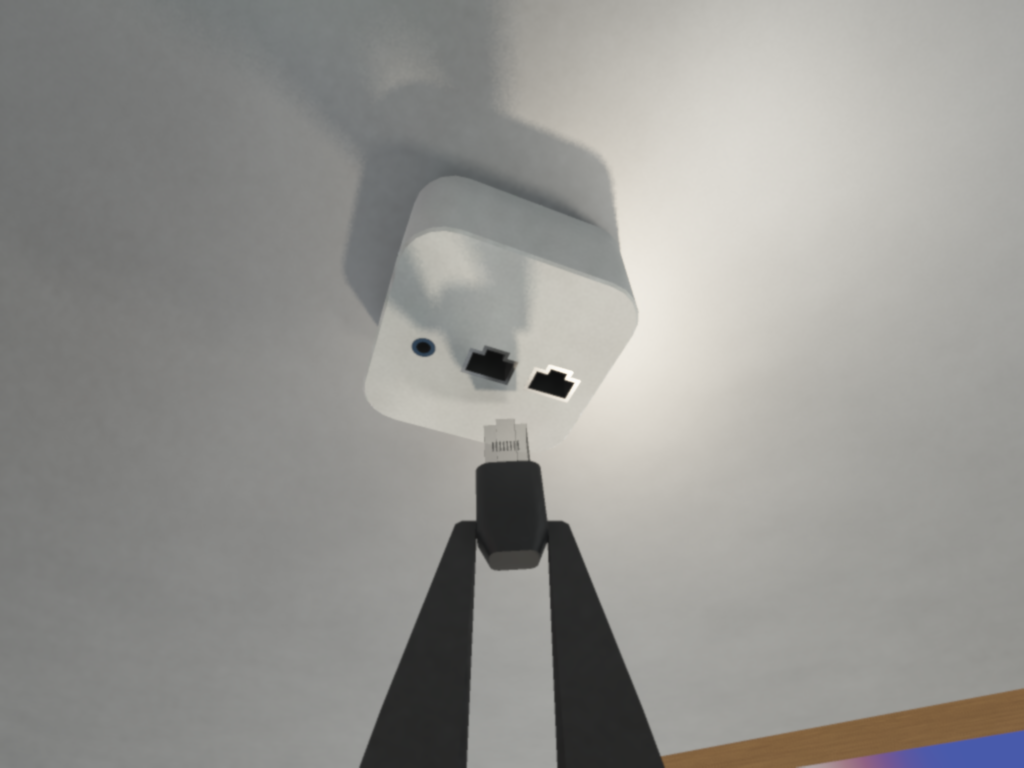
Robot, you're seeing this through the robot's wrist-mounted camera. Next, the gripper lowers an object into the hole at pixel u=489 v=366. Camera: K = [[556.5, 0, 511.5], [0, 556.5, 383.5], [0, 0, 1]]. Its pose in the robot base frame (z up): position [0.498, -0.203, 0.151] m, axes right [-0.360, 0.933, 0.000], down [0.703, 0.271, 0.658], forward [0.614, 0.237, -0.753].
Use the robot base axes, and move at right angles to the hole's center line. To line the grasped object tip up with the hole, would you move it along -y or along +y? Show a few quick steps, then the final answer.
Move right ≈ -4.9 mm, along [-0.32, 0.95, 0.00]
Move to the far side ≈ -13.3 mm, along [0.95, 0.32, 0.00]
y: -4.9 × 0.95 + -13.3 × 0.32 = -8.9 mm
Answer: -y

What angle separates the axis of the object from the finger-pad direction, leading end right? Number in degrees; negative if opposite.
-4

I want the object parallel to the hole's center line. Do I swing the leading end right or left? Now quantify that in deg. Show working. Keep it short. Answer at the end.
Leading end at (505, 432)
30 mm back along its center line: (511, 525)
If it were straight, that would be at (503, 524)
The difference has a component of 8.0 px right
At about 4.23 px/mm, that's 8.0 / 4.23 = 1.9 mm
Its back end leans asin(1.9 / 30) = 4° that way, so its leading end points left
Answer: 4° right

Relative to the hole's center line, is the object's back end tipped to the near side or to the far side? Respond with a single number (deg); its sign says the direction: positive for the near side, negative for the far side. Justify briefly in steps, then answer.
If it were straight, the object would be seen about 46° from end-on
It's seen about 47° from end-on
Its back end leans 47 - 46 = 1° to the far side, so its leading end points to the near side
Answer: -1

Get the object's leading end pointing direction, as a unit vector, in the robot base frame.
[0.00, -0.07, -1.00]

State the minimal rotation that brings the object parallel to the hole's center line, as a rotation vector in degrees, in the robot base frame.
[4, 0, 0]

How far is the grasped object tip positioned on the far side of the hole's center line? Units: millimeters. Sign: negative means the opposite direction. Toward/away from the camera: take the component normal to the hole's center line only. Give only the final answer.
13.3

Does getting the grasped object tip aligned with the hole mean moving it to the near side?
Yes

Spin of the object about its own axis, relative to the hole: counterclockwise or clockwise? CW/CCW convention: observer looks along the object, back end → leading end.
Counterclockwise

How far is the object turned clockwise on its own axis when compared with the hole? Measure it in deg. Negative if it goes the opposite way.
-21

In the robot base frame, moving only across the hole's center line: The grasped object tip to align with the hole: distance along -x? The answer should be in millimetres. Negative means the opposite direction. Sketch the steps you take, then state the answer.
Move right ≈ -4.9 mm, along [-0.32, 0.95, 0.00]
Move to the far side ≈ -13.3 mm, along [0.95, 0.32, 0.00]
x: -4.9 × -0.32 + -13.3 × 0.95 = -11.1 mm
Answer: 11.1
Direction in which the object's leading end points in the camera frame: [-0.06, -0.67, 0.74]
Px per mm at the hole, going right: 3.6
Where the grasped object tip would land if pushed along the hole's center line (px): (505, 402)
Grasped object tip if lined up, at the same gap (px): (487, 395)
